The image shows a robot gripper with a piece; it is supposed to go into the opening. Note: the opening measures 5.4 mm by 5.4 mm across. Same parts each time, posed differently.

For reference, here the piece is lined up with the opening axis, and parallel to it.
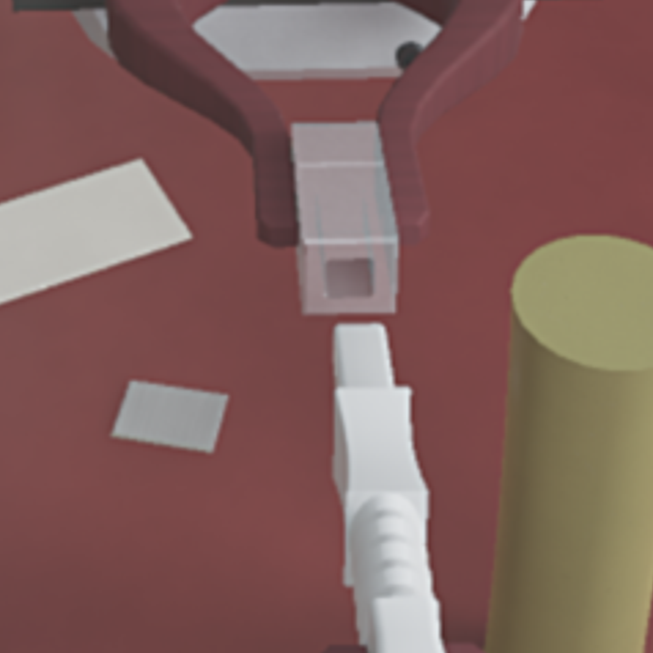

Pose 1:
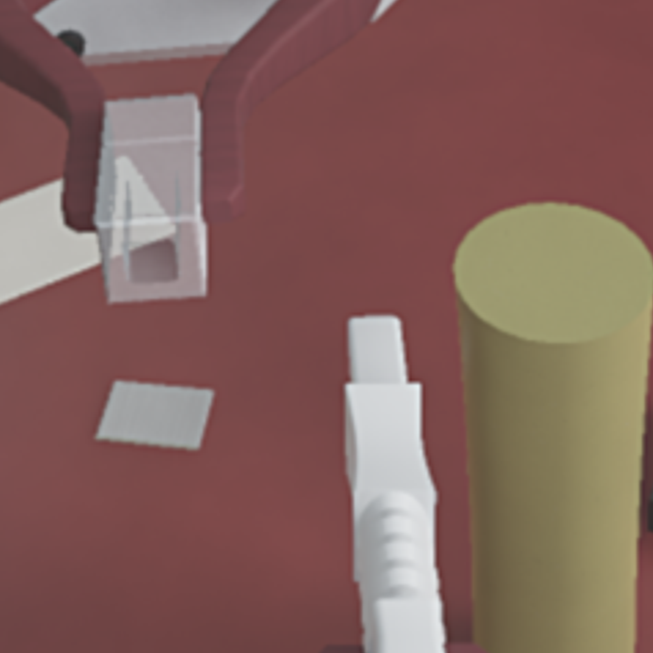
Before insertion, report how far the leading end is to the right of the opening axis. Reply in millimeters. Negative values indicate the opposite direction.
22.1
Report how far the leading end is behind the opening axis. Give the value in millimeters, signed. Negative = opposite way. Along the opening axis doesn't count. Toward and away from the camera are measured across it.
9.4
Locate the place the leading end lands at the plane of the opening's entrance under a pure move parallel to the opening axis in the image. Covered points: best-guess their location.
(371, 325)

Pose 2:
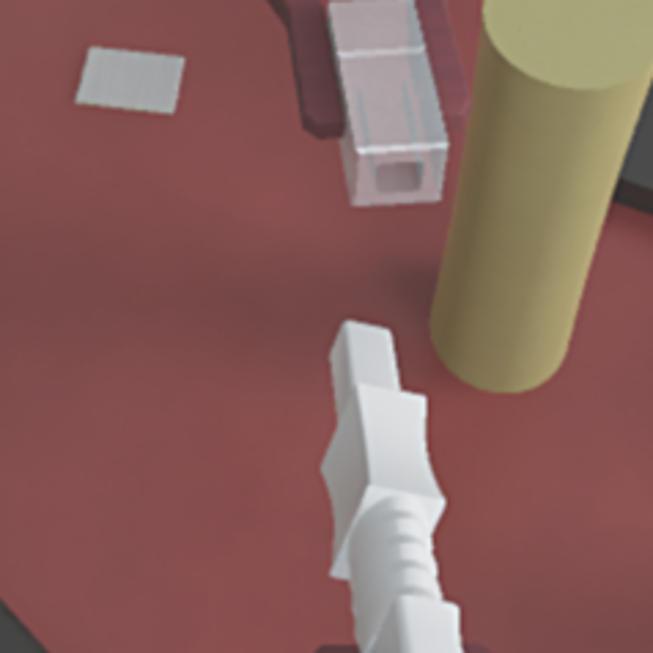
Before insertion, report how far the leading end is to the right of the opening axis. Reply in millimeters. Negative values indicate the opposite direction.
-7.4
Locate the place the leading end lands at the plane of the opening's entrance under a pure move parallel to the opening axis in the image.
(333, 185)

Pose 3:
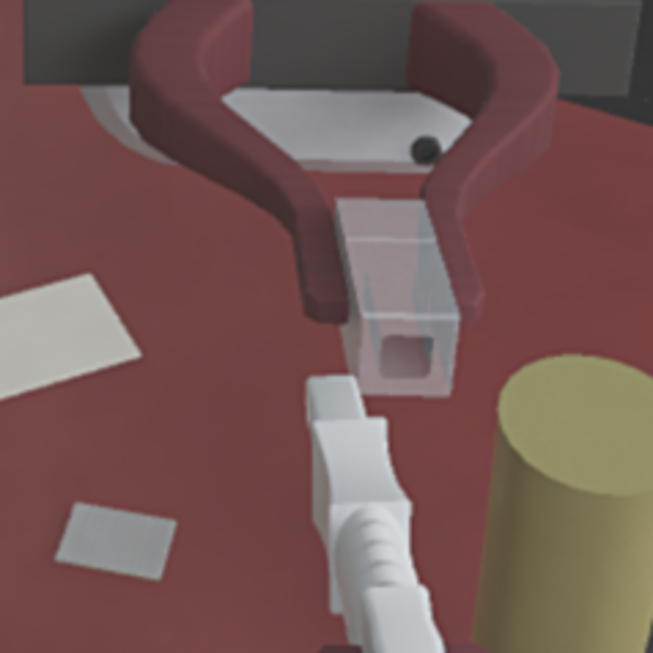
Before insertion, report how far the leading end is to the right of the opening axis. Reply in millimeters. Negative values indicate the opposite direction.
-8.5
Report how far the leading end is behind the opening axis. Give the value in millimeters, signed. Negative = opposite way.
2.8
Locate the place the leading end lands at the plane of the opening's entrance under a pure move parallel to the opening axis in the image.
(330, 394)

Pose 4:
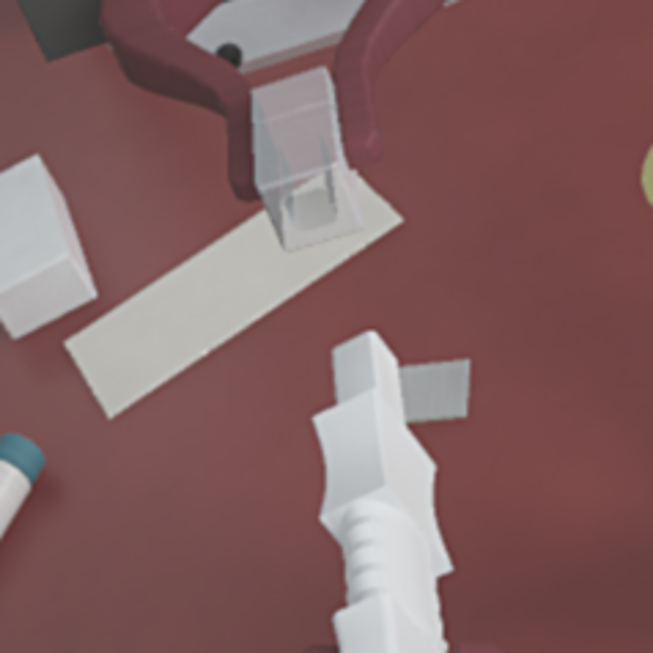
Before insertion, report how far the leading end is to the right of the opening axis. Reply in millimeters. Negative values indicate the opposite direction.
4.0
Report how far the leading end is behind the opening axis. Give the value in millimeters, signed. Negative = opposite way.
-0.6
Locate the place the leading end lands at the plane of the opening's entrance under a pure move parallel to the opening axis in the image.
(343, 202)

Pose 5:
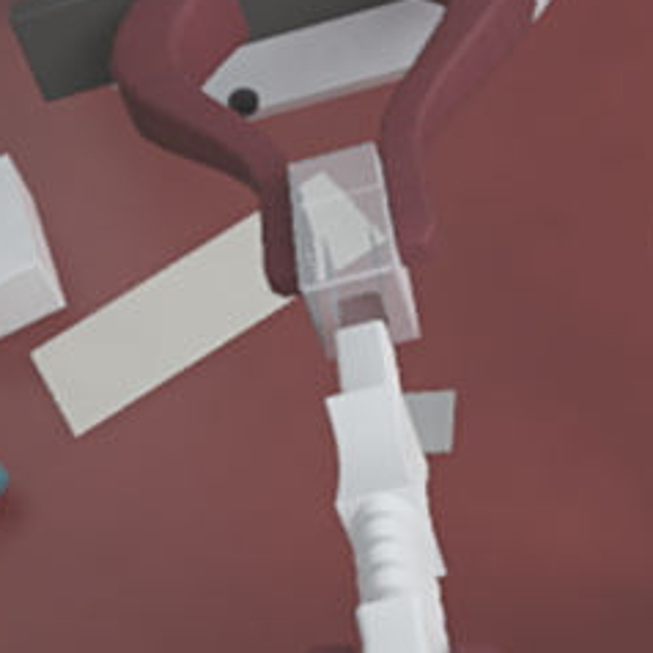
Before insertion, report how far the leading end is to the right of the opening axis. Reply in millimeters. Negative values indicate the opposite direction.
0.0
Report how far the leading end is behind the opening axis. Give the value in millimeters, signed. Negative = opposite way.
0.0
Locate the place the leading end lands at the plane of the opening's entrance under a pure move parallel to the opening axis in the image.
(360, 315)

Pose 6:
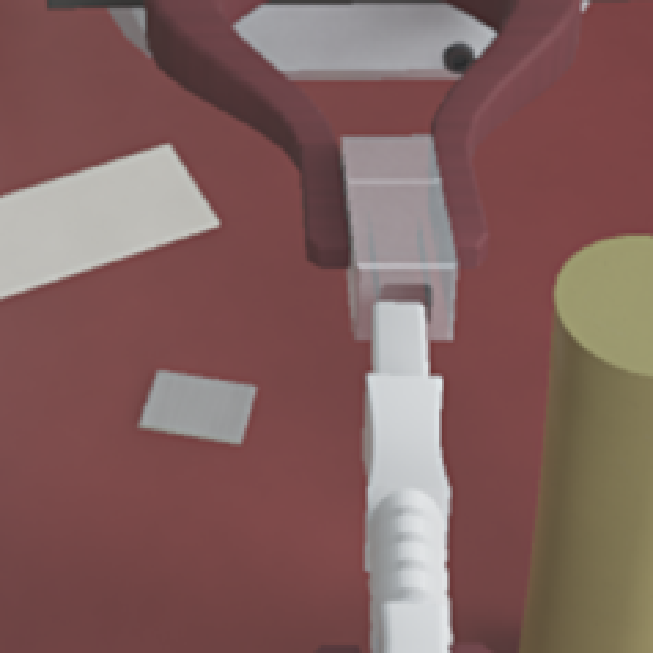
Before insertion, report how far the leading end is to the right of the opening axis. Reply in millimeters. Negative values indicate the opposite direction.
-1.0
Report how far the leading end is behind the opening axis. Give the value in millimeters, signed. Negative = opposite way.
-0.4
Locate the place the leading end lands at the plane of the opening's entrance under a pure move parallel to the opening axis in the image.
(395, 302)

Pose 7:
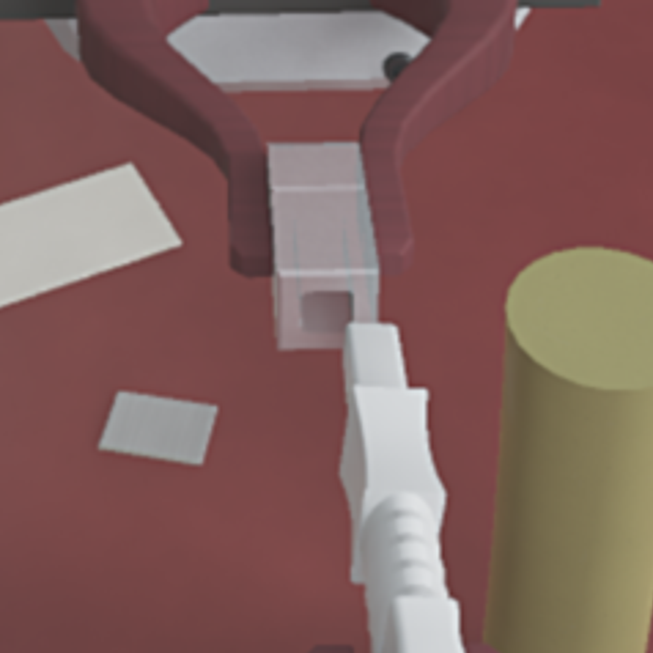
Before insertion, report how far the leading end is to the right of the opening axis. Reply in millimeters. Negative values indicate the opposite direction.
3.8
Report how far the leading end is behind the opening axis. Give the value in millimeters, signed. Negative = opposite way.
4.3
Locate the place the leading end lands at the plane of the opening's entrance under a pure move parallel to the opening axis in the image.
(368, 341)
